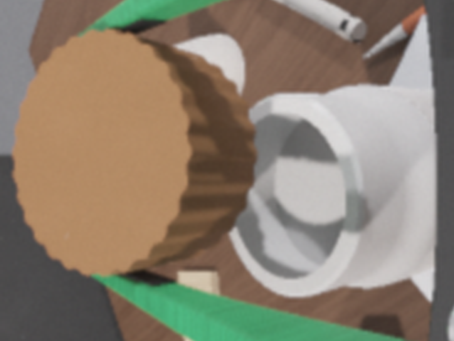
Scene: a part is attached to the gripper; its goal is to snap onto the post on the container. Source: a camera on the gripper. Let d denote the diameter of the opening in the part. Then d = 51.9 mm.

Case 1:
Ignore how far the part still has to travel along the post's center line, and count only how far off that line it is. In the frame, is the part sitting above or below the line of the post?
Above
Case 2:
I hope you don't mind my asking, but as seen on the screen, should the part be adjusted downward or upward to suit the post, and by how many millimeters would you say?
Downward, 12.6 mm
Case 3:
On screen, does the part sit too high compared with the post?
Yes
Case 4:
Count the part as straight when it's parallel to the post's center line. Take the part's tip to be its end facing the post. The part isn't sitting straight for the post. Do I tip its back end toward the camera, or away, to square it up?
Away
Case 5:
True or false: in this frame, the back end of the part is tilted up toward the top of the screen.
True
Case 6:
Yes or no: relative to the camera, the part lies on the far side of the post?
Yes
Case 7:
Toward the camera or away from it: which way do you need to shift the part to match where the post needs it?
Toward
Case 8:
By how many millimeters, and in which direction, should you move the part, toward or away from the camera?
27.4 mm toward the camera
